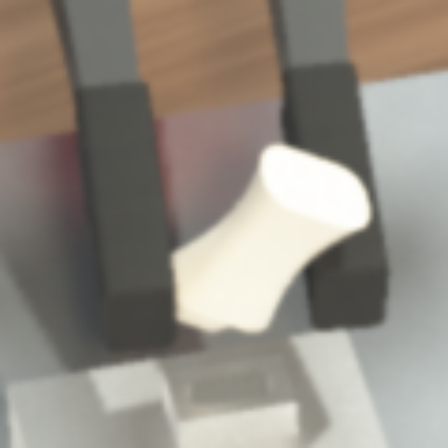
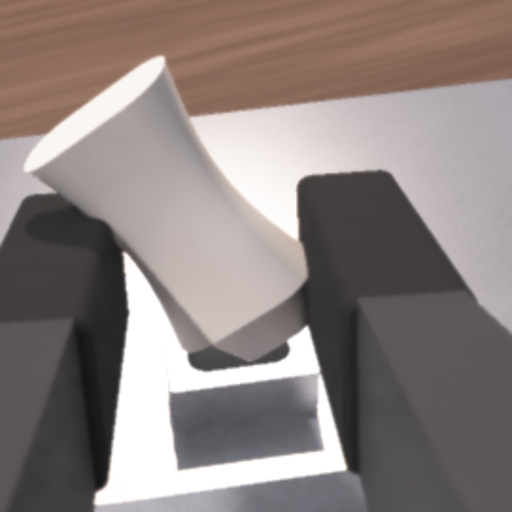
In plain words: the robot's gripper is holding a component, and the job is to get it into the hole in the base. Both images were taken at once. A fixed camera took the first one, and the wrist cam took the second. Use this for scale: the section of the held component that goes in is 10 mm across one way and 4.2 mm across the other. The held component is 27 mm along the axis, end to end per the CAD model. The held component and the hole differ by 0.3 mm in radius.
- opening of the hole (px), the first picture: [230, 387]
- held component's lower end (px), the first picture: [194, 316]
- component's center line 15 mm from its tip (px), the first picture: [260, 246]
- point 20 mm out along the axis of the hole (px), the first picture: [226, 265]
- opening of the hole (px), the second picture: [238, 352]
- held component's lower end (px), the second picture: [276, 338]
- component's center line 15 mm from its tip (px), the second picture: [180, 220]
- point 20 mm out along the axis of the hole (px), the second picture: [229, 186]
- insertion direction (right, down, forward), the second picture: [0.06, 0.77, 0.63]
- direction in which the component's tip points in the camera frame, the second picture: [0.59, 0.70, 0.40]
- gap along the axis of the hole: 7 mm
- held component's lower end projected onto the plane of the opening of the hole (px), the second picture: [278, 391]
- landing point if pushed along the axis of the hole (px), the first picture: [196, 356]
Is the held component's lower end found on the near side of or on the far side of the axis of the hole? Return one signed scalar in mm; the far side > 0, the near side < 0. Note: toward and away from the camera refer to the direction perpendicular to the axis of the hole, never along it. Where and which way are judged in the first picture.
6
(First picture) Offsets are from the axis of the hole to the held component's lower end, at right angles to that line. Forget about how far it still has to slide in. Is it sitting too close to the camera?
No
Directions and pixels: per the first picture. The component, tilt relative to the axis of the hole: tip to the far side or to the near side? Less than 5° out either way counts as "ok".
far side
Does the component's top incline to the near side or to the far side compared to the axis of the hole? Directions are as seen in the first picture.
near side
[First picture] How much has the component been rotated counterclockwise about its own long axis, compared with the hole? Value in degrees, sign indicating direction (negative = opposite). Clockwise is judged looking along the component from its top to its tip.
-6
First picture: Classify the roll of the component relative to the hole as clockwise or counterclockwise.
clockwise
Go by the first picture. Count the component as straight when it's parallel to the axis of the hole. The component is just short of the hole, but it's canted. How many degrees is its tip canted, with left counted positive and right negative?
+33°
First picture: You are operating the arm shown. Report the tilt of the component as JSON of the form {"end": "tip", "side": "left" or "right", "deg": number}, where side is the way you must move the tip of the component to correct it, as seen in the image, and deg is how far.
{"end": "tip", "side": "right", "deg": 33}
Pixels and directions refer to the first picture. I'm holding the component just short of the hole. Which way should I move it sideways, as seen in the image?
Right.
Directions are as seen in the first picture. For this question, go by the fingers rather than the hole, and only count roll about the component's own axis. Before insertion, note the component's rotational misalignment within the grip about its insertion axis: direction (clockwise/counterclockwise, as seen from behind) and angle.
Clockwise, 3°
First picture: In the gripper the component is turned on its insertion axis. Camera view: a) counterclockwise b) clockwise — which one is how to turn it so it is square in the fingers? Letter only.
a
